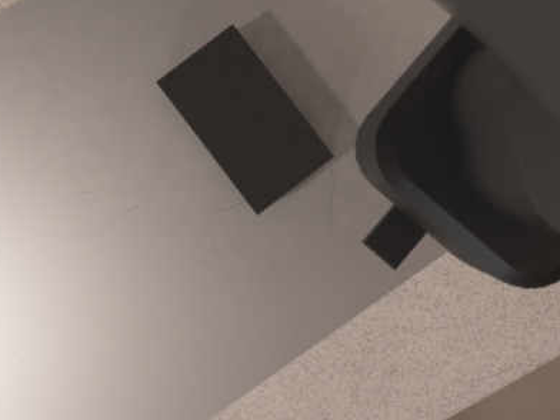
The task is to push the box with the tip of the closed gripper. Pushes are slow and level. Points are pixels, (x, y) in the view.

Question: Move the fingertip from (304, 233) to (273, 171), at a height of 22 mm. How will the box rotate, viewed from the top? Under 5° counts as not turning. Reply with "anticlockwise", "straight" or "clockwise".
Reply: straight

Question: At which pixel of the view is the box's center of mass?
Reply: (244, 120)
